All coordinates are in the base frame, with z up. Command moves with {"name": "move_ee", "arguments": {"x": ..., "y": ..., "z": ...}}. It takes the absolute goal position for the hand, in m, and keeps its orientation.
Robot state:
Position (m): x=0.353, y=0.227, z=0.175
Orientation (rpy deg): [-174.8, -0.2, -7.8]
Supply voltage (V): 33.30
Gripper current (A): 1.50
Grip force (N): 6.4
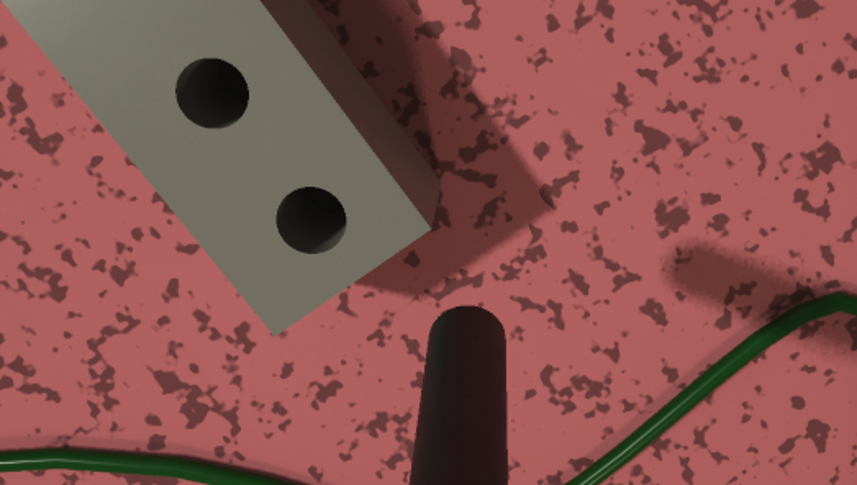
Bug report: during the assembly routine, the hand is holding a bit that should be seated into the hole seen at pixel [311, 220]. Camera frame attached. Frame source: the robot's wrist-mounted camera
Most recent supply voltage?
33.30 V
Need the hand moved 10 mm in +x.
{"name": "move_ee", "arguments": {"x": 0.363, "y": 0.227, "z": 0.175}}
